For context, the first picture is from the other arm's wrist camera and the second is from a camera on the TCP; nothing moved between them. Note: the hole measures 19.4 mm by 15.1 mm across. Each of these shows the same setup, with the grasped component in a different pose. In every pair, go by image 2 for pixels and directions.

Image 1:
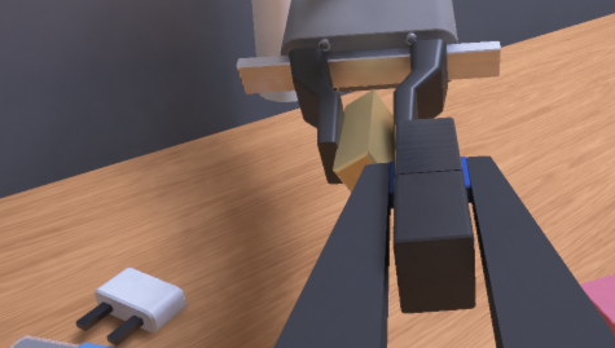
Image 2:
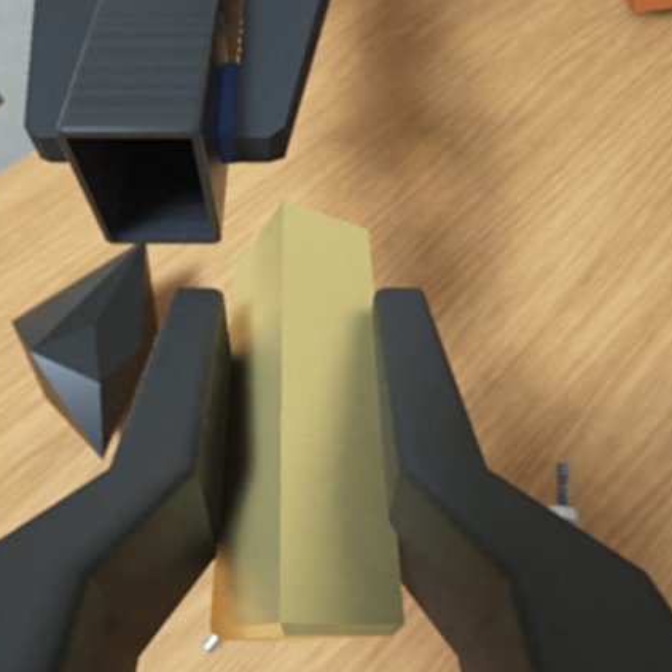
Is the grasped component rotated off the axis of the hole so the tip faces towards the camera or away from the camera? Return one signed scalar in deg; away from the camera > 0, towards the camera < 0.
0
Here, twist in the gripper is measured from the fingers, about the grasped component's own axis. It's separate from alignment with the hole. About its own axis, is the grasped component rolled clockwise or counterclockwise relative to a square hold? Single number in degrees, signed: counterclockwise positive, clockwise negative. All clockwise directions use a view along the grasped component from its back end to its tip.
-28
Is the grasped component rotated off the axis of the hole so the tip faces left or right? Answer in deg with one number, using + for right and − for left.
0
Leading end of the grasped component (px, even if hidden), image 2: (297, 246)
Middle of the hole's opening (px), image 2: (147, 194)
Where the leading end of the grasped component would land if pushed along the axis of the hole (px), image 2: (297, 243)
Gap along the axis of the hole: 1 mm

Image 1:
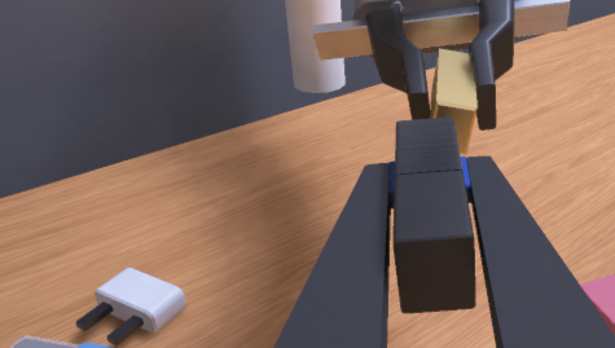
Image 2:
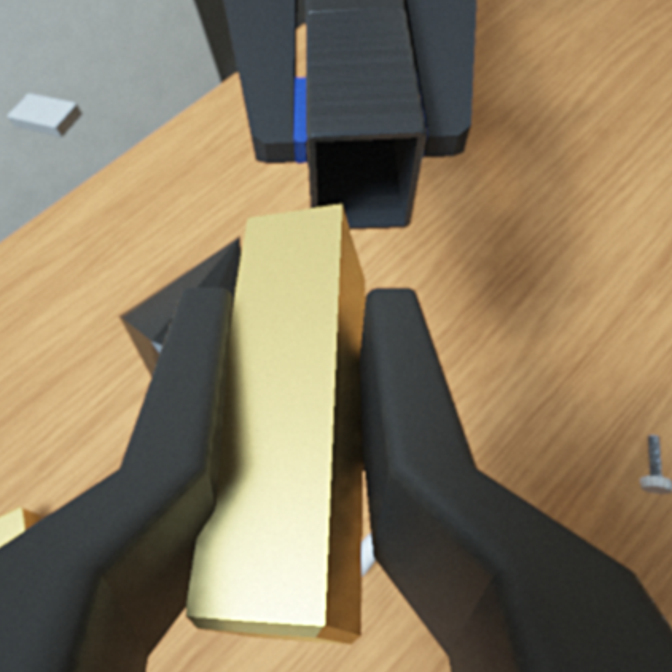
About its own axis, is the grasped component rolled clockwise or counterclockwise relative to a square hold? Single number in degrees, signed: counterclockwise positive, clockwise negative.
16
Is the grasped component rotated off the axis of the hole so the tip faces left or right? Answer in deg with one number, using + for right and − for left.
4
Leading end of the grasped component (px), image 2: (310, 246)
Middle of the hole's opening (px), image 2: (363, 187)
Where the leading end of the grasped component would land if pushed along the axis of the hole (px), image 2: (310, 187)
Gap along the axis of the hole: 12 mm

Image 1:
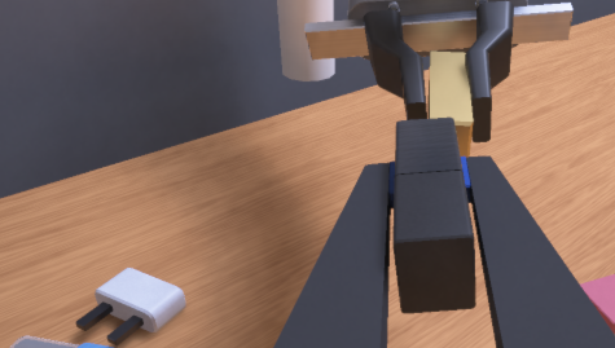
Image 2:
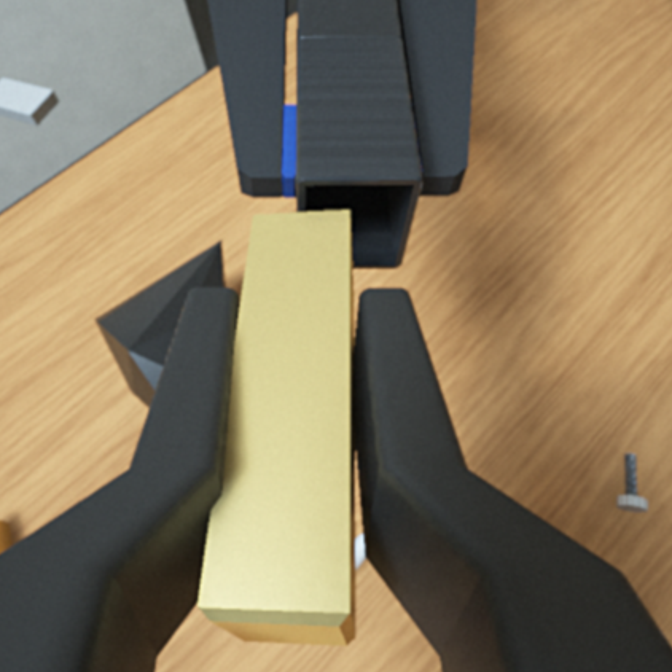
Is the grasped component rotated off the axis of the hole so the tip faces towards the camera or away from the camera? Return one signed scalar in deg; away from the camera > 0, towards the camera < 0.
6
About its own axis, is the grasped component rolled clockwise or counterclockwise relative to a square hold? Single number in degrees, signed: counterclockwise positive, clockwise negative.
6
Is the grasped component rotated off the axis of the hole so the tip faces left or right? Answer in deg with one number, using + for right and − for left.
2
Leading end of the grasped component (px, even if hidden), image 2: (307, 250)
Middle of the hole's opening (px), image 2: (354, 229)
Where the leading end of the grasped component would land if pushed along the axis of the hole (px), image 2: (307, 233)
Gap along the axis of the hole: 3 mm
